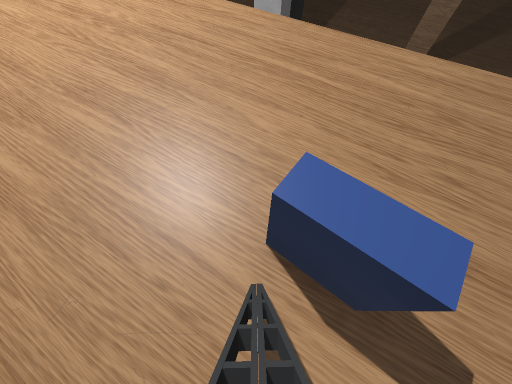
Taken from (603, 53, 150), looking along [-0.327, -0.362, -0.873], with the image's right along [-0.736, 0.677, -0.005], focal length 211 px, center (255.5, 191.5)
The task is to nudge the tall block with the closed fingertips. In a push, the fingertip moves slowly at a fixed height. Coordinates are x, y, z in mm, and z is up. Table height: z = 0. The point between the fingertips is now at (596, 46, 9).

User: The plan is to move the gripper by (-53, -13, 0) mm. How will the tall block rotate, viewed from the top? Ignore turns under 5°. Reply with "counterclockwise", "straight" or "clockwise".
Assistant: clockwise

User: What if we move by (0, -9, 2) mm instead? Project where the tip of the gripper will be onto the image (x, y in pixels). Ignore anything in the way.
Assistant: (246, 278)

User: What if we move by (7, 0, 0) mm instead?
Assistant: (247, 299)

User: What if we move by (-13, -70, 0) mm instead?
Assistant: (206, 201)
